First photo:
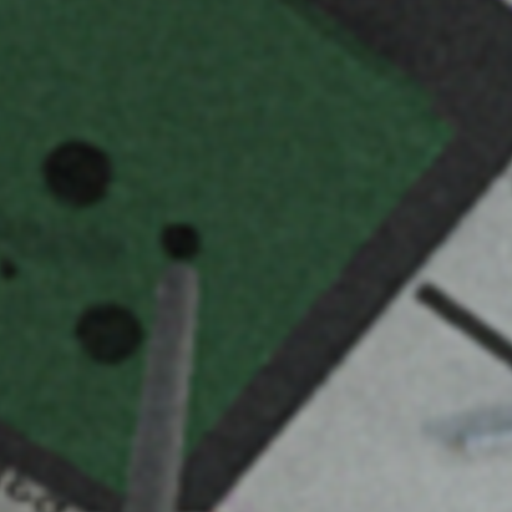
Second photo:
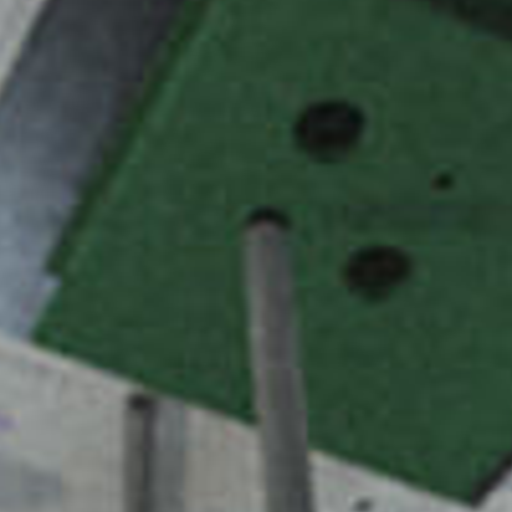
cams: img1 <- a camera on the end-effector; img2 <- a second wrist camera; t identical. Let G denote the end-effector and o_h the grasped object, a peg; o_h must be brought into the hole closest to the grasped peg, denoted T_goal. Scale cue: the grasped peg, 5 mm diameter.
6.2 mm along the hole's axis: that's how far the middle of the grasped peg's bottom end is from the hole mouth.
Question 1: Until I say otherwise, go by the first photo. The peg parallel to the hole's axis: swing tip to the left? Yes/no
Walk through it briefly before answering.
Tip at (179, 281)
30 mm back along its center line: (162, 410)
If it were straight, that would be at (179, 388)
The difference has a component of 17.6 px to the left
At about 9.03 px/mm, that's 17.6 / 9.03 = 1.9 mm
Its back end leans asin(1.9 / 30) = 4° that way, so its tip points to the right
Answer: yes

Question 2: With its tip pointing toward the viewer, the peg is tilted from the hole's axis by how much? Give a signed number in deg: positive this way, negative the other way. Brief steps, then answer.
Tip at (179, 281)
30 mm back along its center line: (162, 410)
If it were straight, that would be at (179, 388)
The difference has a component of 22.8 px away from the viewer
At about 8.03 px/mm, that's 22.8 / 8.03 = 2.8 mm
Its back end leans asin(2.8 / 30) = 5° that way, so its tip points toward the viewer
Answer: 5

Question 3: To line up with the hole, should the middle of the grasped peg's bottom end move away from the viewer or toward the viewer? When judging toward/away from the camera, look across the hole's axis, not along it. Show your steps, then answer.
The first photo: tip at (179, 281), hole at (178, 243)
The second photo: tip at (265, 239), hole at (269, 227)
Let g be the gap along the axis, d the offset away from the first photo's camera, and s the offset to the right in the first photo
s ≈ 0.0 mm
In the first photo it looks 4.9 mm out along the axis: 0.37 g + 0.93 d = 4.9
In the second photo it looks 1.5 mm out along the axis: 0.6 g - 0.79 d + 0.12 s = 1.5
Solving: g = 6.2 mm, d = 2.8 mm
Answer: toward
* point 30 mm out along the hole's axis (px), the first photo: (179, 341)
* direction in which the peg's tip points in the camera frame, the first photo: [0.05, -0.46, 0.88]
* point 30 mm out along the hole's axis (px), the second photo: (268, 386)
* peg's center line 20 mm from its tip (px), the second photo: (273, 331)
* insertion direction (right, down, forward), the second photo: [-0.01, -0.60, 0.80]
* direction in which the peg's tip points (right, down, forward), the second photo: [-0.07, -0.51, 0.86]
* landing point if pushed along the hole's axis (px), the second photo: (265, 210)
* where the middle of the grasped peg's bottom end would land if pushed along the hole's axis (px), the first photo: (179, 263)
